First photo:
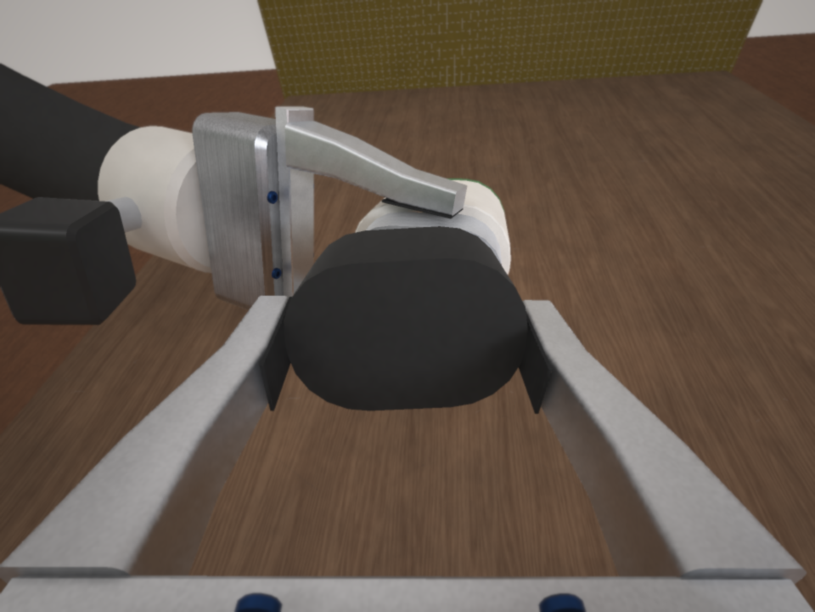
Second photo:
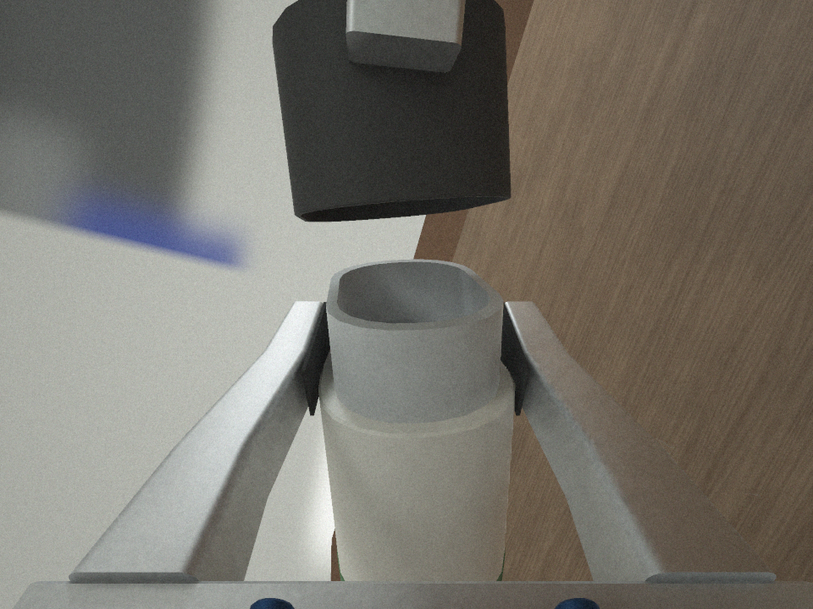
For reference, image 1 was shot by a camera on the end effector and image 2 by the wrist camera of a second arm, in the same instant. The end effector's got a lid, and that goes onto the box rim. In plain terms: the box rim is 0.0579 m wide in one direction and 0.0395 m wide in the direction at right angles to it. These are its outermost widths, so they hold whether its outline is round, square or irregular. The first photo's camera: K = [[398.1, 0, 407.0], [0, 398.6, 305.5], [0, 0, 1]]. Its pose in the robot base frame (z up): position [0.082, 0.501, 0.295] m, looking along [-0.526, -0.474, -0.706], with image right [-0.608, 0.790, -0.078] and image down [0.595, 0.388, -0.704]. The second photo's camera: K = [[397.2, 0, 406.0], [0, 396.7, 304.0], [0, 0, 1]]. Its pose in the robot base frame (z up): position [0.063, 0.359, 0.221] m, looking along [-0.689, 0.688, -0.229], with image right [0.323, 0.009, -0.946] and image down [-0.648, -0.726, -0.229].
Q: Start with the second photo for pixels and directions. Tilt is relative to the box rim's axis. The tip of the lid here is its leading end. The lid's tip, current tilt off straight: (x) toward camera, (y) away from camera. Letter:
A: x
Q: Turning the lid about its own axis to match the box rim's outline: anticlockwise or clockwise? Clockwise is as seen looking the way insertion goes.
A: Clockwise
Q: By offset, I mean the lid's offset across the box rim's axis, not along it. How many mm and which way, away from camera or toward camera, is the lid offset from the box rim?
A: 2.8 mm toward the camera.
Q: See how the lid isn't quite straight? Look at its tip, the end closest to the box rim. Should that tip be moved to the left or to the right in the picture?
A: Left
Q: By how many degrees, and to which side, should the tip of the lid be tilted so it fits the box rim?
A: 2.8° to the left
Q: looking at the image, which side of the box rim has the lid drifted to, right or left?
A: left
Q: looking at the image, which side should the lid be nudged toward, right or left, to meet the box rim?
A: right
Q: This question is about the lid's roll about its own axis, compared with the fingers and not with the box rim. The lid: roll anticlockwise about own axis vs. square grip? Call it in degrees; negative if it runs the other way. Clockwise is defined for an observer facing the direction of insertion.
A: 4.8
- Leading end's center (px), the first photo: (406, 293)
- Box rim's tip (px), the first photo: (421, 279)
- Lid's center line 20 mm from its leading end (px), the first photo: (405, 322)
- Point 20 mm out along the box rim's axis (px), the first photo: (413, 303)
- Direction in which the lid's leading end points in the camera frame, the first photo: [0.00, -0.42, 0.91]
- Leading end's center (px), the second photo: (395, 212)
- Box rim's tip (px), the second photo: (408, 285)
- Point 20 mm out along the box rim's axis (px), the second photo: (405, 204)
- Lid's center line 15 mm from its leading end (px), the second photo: (389, 143)
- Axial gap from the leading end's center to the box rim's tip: 18.5 mm
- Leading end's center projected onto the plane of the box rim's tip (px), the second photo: (398, 288)
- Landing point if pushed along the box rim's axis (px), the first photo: (415, 272)
